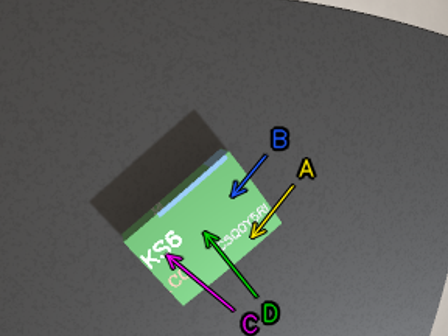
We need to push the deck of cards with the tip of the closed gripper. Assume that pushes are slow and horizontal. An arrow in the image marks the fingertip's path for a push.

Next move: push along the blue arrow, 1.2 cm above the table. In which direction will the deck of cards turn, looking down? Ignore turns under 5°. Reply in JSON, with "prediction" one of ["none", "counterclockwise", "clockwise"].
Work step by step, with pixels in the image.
The push goes from [265, 155] to [232, 195].
In the image, it goes mostly down.
The center of mass is at [203, 228].
The push's line passes through the center of mass.
Pushing down, through the center of mass, slides it with almost no turn.
Answer: {"prediction": "none"}
